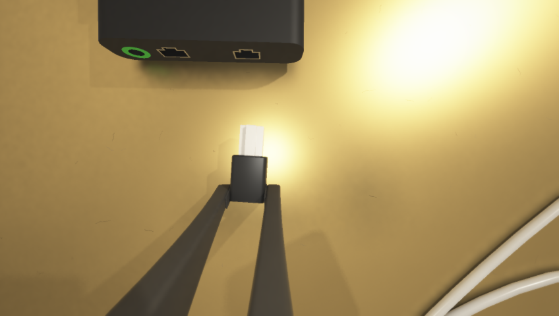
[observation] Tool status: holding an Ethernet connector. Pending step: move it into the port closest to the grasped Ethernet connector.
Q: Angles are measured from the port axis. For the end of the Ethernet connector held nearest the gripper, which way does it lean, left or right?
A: left
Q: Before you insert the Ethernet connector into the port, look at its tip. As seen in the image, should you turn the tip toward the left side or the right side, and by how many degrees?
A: The left side, 4 degrees
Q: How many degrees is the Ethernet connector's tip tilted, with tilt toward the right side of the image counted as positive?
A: 4°
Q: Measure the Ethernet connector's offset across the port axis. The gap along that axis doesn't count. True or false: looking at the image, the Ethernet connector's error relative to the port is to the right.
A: True
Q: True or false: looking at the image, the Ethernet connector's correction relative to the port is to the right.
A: False
